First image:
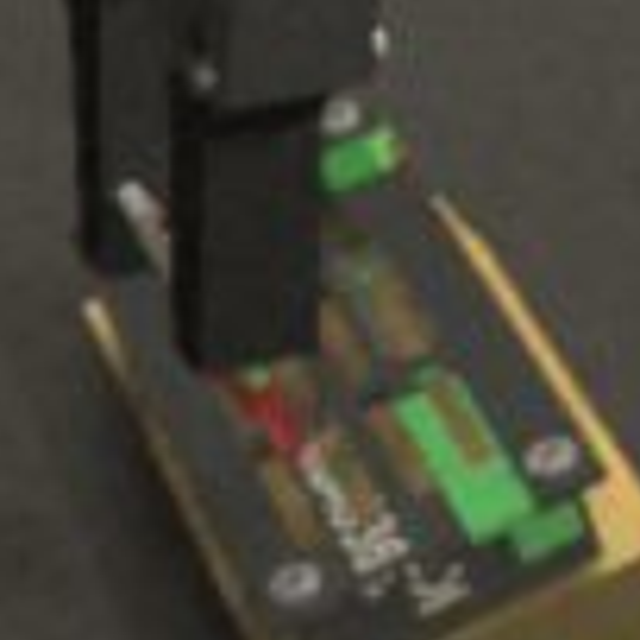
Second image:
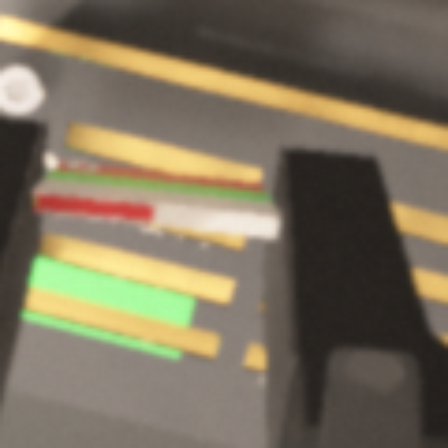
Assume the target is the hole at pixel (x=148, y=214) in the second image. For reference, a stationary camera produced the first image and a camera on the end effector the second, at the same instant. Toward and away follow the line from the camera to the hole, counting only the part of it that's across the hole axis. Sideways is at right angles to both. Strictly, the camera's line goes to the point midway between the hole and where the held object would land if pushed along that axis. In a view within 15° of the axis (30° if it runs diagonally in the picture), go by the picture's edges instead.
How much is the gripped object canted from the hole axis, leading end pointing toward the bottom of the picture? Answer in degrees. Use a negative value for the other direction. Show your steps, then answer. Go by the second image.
Leading end at (159, 179)
30 mm back along its center line: (155, 211)
If it were straight, that would be at (134, 236)
The difference has a component of 24.9 px toward the top of the picture
At about 10.01 px/mm, that's 24.9 / 10.01 = 2.5 mm
Its back end leans asin(2.5 / 30) = 5° that way, so its leading end points toward the bottom of the picture
Answer: 5
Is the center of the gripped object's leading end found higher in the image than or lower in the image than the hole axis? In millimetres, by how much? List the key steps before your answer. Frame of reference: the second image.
Leading end at (159, 179), hole at (148, 214)
Gap along the axis ≈ 10.2 mm
Pushed straight in, it lands at (165, 165)
Its miss has a component of 49.7 px toward the top of the picture
Scale that way ≈ 7.73 px/mm
Offset = 49.7 / 7.73 = 6.4 mm
Answer: 6.4 mm higher
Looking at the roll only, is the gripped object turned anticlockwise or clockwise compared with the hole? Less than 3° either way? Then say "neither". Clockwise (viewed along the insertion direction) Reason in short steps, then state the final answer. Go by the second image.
Across its leading end, its midline runs from (59, 169) to (258, 190)
Matched to the hole, that would run from (62, 155) to (256, 203)
So it's rolled about 8° anticlockwise
Answer: Anticlockwise
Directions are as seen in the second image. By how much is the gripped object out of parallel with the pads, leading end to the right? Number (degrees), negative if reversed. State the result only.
0
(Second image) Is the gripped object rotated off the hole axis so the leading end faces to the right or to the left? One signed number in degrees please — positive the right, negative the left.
-4
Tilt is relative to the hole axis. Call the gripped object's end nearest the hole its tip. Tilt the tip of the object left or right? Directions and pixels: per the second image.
Right
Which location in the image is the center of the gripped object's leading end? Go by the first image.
(266, 424)
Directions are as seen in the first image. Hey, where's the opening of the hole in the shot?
(344, 468)
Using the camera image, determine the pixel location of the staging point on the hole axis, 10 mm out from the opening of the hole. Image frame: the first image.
(319, 403)
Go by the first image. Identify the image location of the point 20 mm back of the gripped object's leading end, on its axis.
(198, 296)
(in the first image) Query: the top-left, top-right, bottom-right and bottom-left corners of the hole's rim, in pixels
(305, 427), (330, 414), (384, 512), (358, 525)
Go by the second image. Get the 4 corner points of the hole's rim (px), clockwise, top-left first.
(55, 177), (248, 226), (241, 252), (49, 202)
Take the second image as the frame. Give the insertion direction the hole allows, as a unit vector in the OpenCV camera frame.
[0.08, -0.11, 0.99]
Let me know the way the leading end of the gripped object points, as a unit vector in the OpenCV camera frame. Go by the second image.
[0.01, -0.03, 1.00]
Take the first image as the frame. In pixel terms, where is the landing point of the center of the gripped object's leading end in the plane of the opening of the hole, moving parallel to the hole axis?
(291, 491)
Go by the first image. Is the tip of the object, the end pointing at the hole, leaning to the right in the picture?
Yes
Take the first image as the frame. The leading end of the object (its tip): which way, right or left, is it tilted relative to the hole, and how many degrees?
Right, 6°
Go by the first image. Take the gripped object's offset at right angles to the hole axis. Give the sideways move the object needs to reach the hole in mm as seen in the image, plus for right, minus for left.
+6.8 mm
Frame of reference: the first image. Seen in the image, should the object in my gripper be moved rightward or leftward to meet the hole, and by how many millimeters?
Rightward, 6.8 mm
